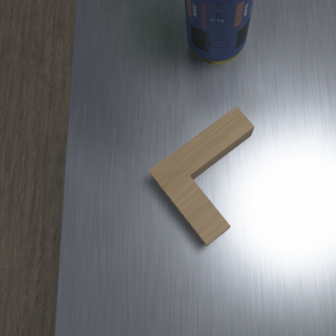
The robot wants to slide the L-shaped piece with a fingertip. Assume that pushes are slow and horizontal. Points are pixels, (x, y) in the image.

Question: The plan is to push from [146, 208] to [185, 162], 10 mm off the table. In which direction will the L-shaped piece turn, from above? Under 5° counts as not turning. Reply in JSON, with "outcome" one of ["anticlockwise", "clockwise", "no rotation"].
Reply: {"outcome": "clockwise"}
